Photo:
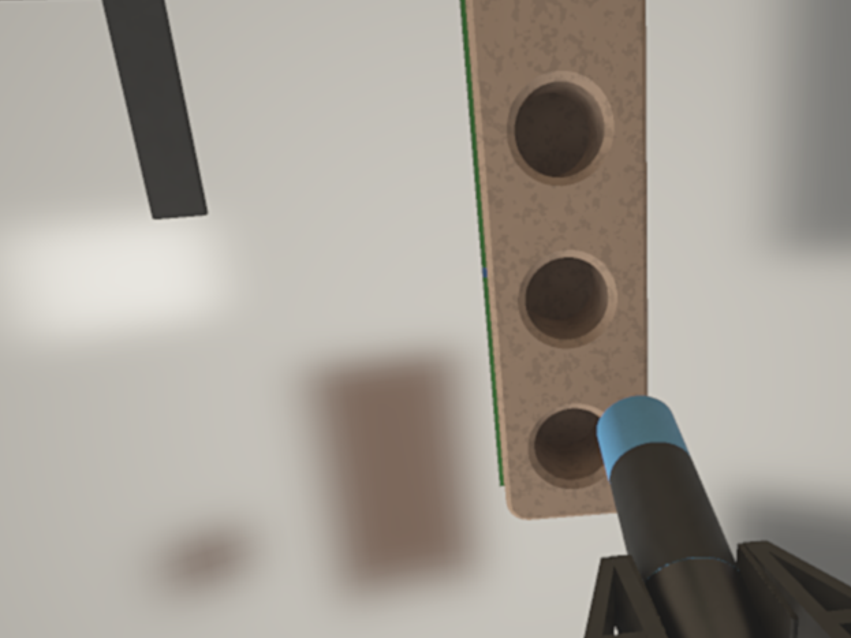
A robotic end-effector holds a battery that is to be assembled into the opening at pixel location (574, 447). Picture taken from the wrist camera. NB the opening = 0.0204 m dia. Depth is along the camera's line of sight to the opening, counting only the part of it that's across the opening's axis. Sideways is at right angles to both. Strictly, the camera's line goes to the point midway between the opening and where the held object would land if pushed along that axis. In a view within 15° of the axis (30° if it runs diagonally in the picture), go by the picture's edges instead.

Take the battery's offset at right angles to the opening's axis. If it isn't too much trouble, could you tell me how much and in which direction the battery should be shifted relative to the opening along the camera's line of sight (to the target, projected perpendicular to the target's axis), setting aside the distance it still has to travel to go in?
3.9 mm away from the camera
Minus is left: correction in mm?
-15.9 mm
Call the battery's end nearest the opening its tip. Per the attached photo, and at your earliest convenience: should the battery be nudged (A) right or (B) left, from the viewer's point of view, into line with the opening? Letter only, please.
B
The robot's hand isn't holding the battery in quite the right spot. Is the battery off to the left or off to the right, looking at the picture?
It's off to the right.
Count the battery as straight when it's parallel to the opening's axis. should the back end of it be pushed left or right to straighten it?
right
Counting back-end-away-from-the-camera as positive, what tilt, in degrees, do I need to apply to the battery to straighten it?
-13 degrees
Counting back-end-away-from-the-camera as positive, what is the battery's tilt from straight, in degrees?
13 degrees
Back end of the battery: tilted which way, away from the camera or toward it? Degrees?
Away from the camera, 13°
